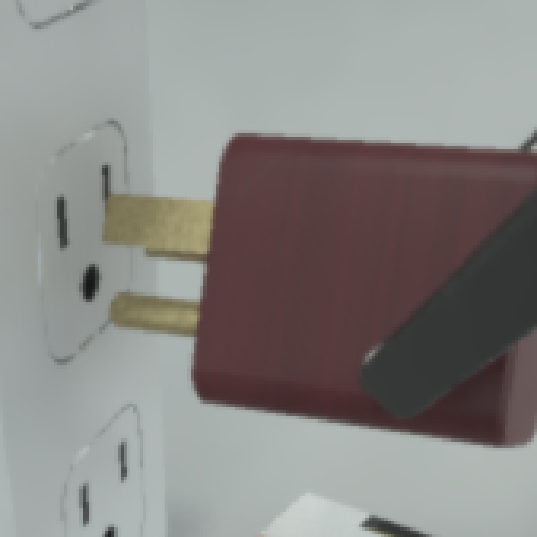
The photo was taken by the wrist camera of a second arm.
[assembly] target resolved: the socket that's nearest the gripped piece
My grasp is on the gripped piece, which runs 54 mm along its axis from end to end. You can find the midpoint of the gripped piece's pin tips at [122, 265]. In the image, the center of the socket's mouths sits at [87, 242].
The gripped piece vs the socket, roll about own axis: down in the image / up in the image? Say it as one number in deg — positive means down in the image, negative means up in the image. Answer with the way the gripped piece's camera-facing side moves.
-29
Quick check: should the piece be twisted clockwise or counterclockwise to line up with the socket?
counterclockwise
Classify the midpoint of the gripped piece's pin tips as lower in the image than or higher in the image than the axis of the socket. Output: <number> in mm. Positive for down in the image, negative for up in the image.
2.3
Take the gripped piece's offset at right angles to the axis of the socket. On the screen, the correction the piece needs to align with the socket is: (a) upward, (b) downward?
(a) upward
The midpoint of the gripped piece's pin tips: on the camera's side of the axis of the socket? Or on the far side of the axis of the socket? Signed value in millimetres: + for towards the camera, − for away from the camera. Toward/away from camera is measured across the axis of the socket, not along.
-0.9
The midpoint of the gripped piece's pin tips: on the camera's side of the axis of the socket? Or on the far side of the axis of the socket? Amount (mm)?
far side, 0.9 mm
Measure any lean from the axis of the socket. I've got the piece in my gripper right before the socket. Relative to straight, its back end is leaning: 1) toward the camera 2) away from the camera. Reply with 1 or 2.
1
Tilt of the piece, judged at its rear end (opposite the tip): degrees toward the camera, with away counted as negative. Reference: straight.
2°
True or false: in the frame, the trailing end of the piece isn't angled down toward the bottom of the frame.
True
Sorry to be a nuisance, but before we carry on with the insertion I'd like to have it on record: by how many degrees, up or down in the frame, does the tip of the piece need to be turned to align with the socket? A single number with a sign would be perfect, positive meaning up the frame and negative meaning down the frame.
+2°
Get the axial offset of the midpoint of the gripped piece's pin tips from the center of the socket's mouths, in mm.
5.1 mm
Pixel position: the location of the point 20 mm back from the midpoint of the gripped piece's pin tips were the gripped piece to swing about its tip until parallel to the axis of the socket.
[264, 286]
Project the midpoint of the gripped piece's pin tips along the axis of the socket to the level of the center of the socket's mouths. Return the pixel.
[88, 259]
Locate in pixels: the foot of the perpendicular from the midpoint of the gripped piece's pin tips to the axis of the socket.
[122, 247]
